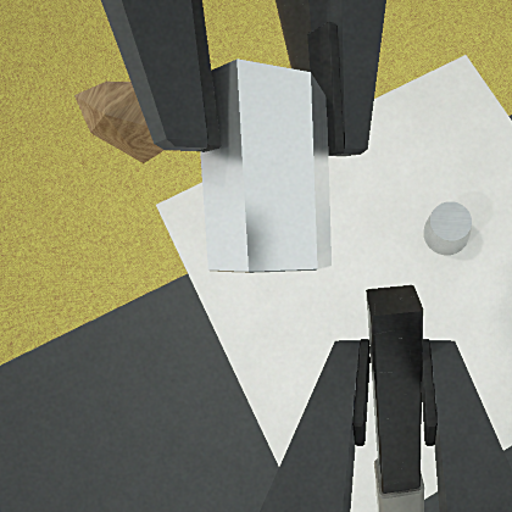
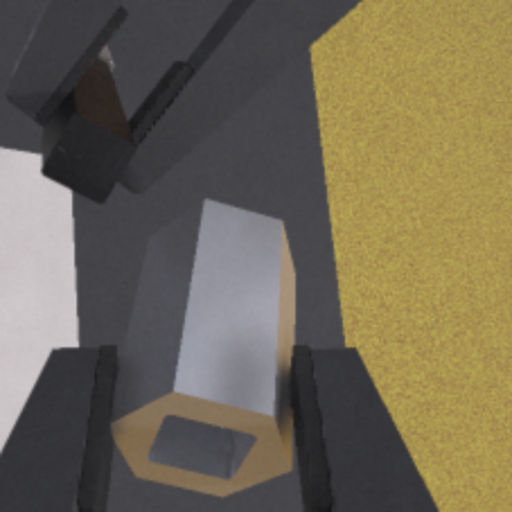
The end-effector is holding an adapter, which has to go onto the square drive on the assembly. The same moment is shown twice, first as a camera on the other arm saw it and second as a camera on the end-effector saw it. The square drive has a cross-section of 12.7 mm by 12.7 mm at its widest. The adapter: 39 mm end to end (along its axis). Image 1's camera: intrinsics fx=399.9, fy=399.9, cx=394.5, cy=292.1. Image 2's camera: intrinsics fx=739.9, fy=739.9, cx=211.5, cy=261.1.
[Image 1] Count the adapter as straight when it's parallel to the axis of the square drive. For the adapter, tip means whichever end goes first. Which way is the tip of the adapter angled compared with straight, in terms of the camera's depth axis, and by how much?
Toward the camera, 24°
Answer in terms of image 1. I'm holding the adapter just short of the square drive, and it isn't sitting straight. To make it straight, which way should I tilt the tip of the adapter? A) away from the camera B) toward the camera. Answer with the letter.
A
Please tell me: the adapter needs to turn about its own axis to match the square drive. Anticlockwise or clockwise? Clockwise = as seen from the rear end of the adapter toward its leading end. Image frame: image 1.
clockwise
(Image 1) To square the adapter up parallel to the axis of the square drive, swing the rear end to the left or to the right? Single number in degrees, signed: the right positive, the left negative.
-5
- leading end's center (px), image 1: x=274, y=268
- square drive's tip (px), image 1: x=393, y=299
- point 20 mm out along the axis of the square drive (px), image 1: x=391, y=222
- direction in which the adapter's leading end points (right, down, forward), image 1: [0.01, 0.99, 0.12]
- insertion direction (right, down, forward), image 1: [0.02, 0.86, 0.51]
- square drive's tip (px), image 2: x=89, y=160
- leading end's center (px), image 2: x=223, y=255
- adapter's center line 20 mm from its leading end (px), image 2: x=213, y=343
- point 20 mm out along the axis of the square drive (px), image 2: x=95, y=203
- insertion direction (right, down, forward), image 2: [-0.19, -0.45, 0.87]
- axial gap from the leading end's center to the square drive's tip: 11 mm
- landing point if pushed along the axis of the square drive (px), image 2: x=212, y=231
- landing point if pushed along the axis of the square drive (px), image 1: x=282, y=308
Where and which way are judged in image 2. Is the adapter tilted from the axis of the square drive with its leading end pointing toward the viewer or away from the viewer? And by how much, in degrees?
13° toward
